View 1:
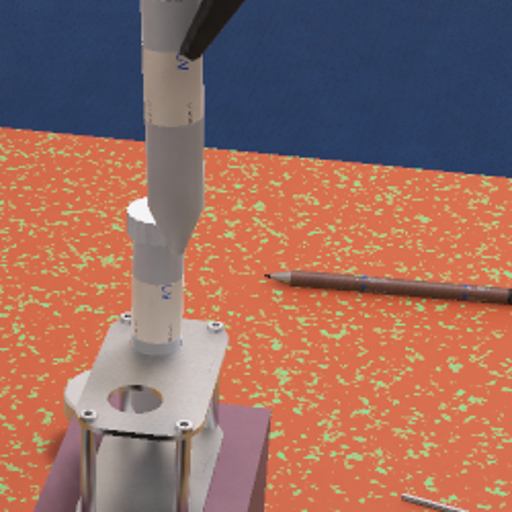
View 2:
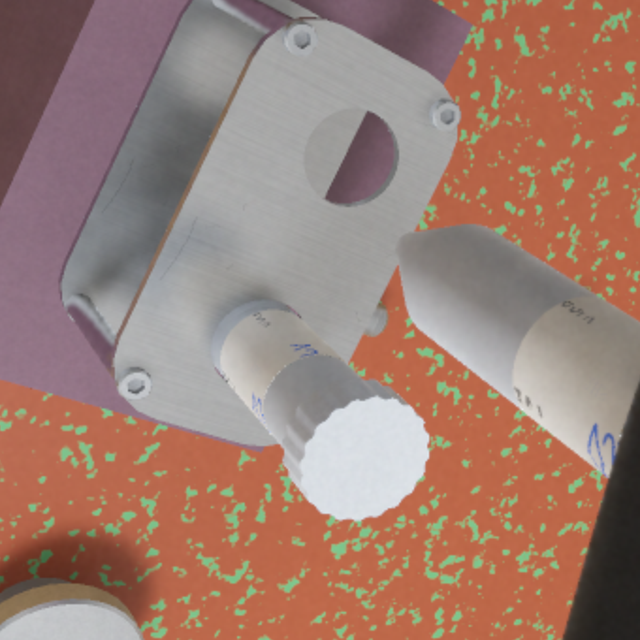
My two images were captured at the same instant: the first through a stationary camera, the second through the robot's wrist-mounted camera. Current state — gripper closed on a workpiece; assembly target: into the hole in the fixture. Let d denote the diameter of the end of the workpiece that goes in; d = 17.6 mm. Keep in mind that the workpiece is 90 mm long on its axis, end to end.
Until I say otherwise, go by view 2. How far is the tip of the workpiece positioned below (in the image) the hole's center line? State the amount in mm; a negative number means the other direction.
-2.8

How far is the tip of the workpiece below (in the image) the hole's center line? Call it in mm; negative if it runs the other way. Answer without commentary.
-2.8

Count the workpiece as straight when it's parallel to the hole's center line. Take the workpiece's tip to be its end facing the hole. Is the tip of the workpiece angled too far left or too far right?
Too far left

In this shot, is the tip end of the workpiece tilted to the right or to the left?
It's tilted to the left.

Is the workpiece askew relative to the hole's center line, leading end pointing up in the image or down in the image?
up

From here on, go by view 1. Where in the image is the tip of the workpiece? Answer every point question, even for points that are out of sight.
(177, 251)

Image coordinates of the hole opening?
(135, 399)

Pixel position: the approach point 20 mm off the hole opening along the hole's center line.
(136, 345)

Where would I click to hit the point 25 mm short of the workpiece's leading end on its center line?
(175, 177)

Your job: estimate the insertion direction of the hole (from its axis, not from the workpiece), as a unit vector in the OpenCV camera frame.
[0.00, 0.82, 0.57]

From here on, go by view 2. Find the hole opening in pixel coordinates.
(352, 158)

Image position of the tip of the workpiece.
(409, 246)

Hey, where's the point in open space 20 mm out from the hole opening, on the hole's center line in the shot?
(397, 188)

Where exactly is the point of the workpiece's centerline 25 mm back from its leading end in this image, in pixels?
(494, 306)

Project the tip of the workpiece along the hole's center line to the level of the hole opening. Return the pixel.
(285, 155)

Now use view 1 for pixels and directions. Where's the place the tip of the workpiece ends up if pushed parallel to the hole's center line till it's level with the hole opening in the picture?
(172, 395)

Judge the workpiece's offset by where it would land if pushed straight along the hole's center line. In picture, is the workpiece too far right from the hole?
Yes
